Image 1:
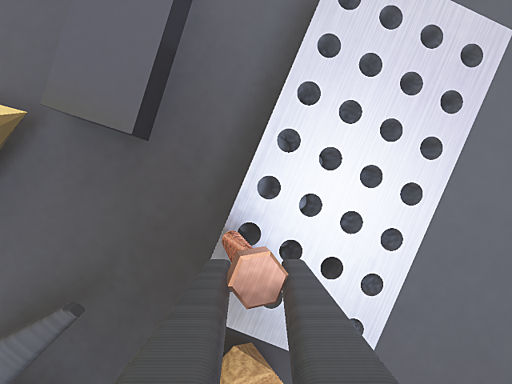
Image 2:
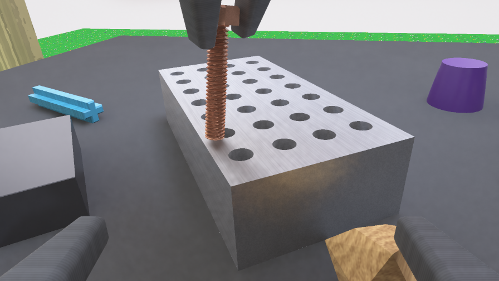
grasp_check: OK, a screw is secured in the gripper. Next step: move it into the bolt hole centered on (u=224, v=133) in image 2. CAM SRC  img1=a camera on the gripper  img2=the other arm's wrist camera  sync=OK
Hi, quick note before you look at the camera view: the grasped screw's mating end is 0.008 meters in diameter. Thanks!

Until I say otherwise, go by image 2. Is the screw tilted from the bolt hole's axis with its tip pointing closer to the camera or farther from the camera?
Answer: Closer

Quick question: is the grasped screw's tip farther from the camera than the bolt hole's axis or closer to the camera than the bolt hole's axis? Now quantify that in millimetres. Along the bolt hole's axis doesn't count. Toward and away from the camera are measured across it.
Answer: Closer, 5.8 mm

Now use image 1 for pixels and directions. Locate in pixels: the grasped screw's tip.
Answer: (231, 240)

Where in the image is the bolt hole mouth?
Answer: (249, 234)

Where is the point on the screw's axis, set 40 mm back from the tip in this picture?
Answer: (252, 270)

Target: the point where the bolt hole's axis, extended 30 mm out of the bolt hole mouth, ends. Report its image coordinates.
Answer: (251, 252)

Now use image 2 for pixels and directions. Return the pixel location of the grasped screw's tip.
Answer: (214, 137)

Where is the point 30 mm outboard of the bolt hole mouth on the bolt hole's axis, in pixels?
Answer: (217, 60)

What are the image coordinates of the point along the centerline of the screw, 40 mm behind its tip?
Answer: (218, 30)

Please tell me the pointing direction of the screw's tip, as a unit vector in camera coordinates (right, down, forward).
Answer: [-0.07, 0.93, 0.36]

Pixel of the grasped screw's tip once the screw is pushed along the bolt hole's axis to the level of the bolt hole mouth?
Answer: (215, 140)

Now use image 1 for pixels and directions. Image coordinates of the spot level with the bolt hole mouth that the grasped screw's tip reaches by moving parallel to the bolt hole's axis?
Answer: (232, 239)
